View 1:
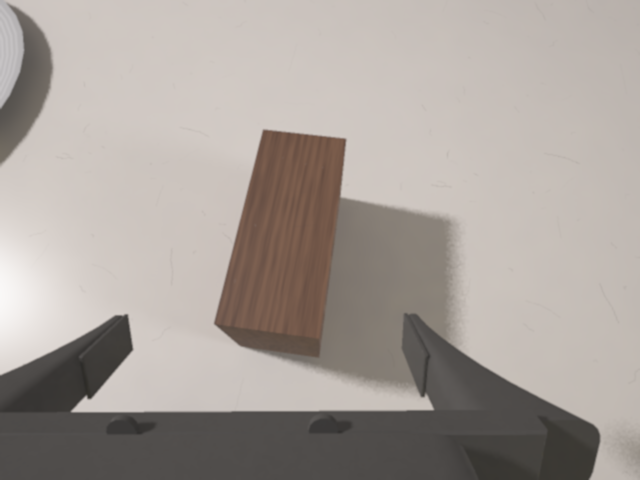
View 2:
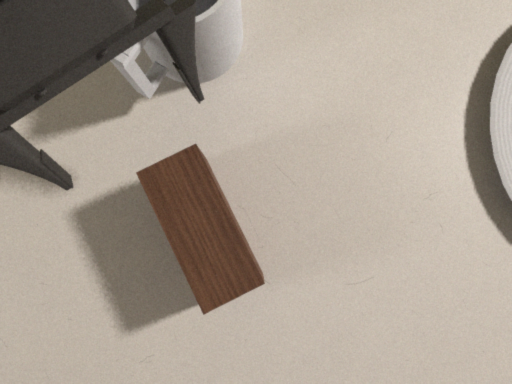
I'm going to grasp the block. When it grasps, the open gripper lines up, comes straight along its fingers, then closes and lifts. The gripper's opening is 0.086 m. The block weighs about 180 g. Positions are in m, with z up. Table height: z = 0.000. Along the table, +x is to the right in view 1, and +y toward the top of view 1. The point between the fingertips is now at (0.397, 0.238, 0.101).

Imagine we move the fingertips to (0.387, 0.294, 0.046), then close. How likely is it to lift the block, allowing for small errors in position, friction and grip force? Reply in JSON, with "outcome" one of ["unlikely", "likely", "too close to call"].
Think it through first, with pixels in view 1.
Open fingertips: (183, 242) and (351, 242)
Their height above the table: 0.046 m
Way in: clear.
The fingers overlap it by 0.024 m from their tips.
Width at the pads: 0.048 m
Once gripped, the pads press on it about 5° from head-on.
Weight: about 180 g
Center of mass: (291, 245)
The pads can hold that.
Answer: {"outcome": "likely"}

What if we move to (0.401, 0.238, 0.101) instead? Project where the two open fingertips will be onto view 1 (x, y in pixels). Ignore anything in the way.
(144, 332) and (415, 330)

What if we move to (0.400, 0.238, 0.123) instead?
(104, 315) and (429, 314)

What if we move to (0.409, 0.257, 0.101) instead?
(177, 277) and (432, 276)

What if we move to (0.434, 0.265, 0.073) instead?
(263, 279) and (471, 278)
